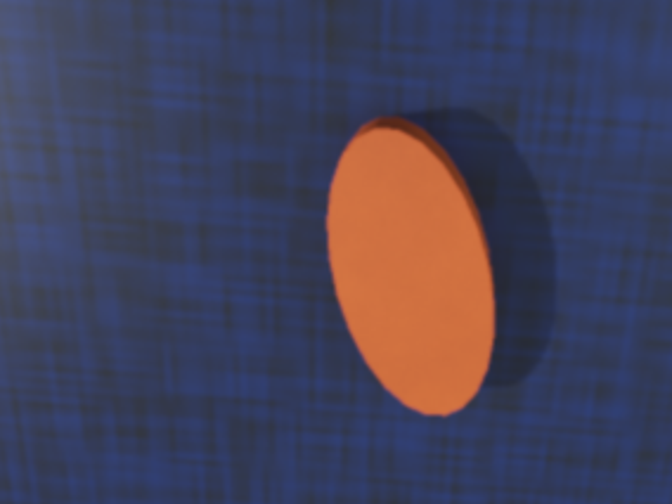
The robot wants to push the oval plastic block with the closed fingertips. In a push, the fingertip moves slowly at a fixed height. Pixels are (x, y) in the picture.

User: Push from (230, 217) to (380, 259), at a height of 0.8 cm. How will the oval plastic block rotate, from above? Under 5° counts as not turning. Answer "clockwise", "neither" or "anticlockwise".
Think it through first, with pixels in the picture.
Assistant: In the picture, it goes mostly right.
The center of mass is at (414, 271).
The push's line passes through the center of mass.
Pushing right, through the center of mass, slides it with almost no turn.
Answer: neither
